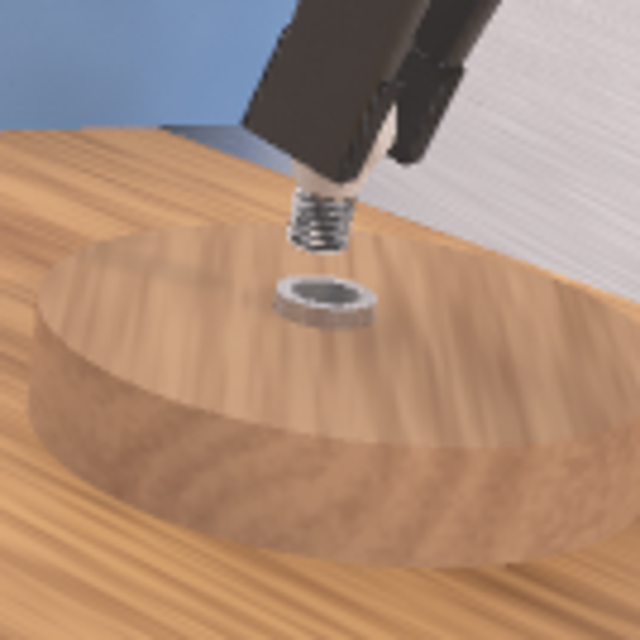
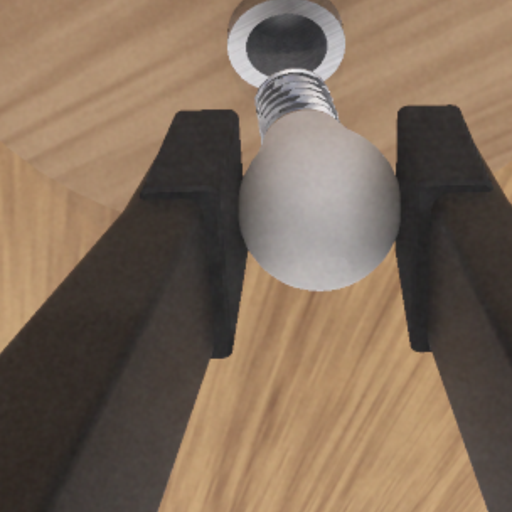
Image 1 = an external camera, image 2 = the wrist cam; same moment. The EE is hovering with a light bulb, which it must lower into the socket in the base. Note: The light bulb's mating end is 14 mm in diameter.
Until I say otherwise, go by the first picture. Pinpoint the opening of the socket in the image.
(326,292)
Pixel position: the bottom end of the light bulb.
(316,242)
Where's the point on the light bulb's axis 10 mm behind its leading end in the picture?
(324,201)
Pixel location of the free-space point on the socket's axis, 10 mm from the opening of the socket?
(331,249)
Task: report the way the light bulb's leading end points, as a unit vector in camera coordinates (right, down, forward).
[-0.12, 0.90, 0.41]
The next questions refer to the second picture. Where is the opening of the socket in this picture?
(287,47)
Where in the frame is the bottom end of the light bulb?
(292,98)
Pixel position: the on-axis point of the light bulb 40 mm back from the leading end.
(333,257)
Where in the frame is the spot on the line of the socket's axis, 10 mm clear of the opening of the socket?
(289,80)
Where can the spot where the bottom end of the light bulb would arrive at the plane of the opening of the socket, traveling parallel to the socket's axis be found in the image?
(289,63)
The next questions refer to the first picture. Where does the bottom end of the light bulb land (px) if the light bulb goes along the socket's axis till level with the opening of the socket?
(311,288)
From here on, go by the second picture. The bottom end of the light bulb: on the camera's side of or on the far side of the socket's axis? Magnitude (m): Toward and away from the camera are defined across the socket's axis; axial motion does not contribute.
Far side, 0.004 m
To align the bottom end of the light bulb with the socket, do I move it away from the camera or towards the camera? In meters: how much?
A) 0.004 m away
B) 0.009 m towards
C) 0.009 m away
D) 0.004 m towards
D
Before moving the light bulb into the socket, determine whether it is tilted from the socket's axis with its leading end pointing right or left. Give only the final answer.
Left
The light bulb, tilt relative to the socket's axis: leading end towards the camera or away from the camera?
Away
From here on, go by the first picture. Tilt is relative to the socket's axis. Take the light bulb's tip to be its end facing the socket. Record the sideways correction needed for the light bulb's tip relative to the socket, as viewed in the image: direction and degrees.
Right, 3°
